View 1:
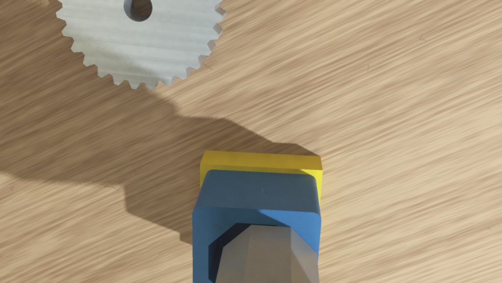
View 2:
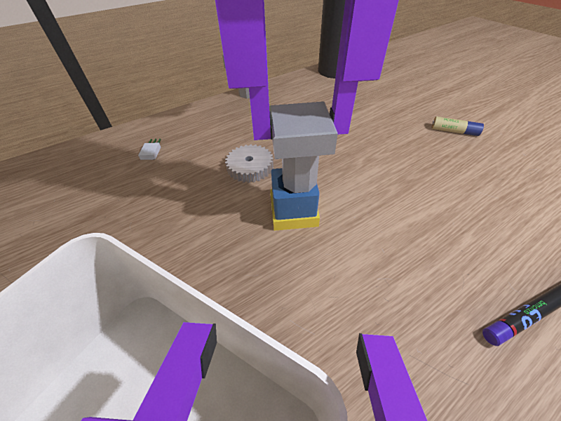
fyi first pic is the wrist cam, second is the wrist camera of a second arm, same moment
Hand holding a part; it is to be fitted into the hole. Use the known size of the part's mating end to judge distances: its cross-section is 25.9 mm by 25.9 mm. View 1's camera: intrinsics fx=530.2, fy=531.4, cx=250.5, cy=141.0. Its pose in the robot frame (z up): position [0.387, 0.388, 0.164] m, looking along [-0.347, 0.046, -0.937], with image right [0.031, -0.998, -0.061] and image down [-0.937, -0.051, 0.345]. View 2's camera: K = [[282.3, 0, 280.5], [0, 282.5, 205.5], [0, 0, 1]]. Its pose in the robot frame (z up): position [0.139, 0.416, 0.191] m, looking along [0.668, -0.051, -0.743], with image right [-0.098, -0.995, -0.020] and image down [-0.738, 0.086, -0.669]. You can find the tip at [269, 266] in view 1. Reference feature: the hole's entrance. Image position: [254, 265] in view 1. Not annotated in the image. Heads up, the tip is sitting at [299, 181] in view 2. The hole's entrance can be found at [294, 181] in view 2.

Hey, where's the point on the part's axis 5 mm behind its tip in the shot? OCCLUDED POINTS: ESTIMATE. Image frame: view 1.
[268, 277]

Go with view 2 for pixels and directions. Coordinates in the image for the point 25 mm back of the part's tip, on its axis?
[300, 155]

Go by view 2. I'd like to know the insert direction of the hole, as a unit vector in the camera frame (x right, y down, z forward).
[0.02, 0.67, 0.74]

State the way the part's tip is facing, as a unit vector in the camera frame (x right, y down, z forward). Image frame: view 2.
[0.03, 0.67, 0.74]

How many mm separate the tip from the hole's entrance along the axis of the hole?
0.2 mm

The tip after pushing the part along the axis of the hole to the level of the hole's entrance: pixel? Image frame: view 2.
[299, 181]

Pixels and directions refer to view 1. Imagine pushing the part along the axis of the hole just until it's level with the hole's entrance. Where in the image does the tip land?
[269, 266]

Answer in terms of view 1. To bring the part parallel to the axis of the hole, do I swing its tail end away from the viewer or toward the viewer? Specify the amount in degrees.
0°

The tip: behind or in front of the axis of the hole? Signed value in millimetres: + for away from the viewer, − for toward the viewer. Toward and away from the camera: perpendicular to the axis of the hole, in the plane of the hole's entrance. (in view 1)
0.0

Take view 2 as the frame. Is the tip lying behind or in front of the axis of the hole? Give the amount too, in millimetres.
0.5 mm behind
